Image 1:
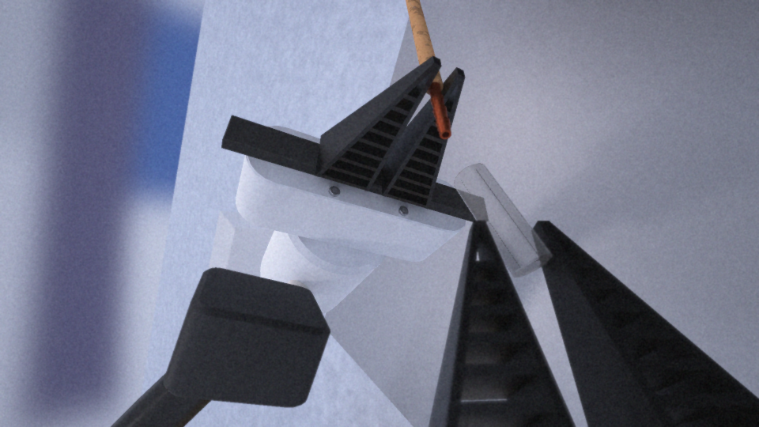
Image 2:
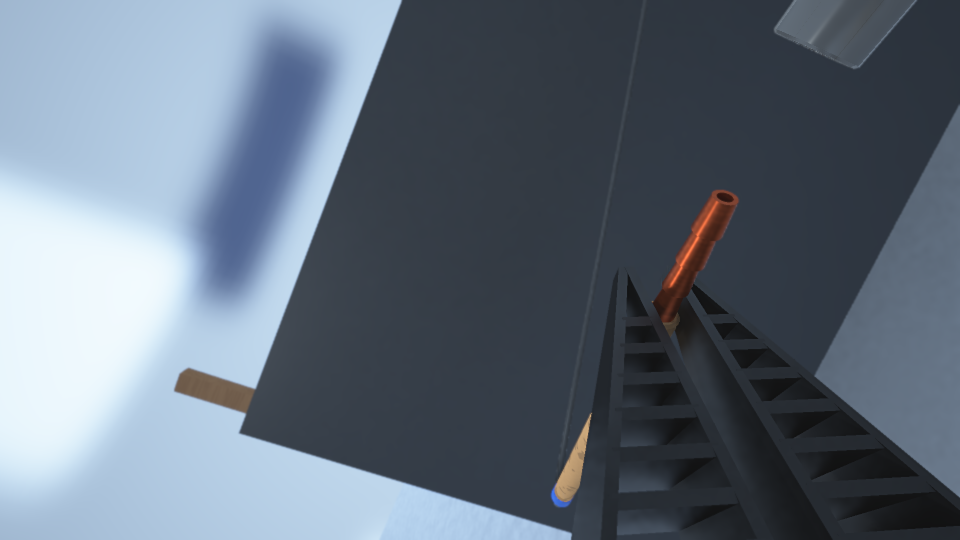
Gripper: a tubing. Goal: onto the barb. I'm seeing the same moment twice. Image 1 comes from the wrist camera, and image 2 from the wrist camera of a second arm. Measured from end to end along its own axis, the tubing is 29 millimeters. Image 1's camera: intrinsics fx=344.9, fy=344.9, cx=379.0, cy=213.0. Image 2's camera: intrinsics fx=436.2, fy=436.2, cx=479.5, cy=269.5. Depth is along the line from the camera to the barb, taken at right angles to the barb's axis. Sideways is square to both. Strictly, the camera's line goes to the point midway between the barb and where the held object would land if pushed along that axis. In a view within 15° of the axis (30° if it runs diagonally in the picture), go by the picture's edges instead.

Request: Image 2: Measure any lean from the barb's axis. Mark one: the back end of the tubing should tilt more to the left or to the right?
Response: left

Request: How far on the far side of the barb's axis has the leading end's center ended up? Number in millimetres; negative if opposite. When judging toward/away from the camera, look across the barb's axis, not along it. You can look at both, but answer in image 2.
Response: +3

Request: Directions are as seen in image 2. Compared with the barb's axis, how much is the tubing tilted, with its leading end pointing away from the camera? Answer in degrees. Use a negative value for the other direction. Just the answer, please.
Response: -16

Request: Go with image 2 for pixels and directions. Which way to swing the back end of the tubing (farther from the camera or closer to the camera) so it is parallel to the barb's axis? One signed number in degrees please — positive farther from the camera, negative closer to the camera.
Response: -16
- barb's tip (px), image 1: (445, 134)
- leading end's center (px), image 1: (469, 175)
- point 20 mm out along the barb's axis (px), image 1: (457, 181)
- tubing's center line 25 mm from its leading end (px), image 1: (522, 251)
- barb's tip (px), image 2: (725, 197)
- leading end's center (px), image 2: (813, 50)
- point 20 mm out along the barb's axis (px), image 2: (808, 44)
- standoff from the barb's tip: 19 mm
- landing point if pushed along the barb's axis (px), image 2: (736, 187)
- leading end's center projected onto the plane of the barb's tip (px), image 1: (457, 132)

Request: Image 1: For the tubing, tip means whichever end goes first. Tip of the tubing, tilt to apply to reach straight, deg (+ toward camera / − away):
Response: -10°

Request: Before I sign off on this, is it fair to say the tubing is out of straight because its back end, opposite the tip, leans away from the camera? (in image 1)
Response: Yes

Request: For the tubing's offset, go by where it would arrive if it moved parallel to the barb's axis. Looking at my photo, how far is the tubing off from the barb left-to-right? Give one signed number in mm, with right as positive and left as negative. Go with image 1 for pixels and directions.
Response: +3 mm
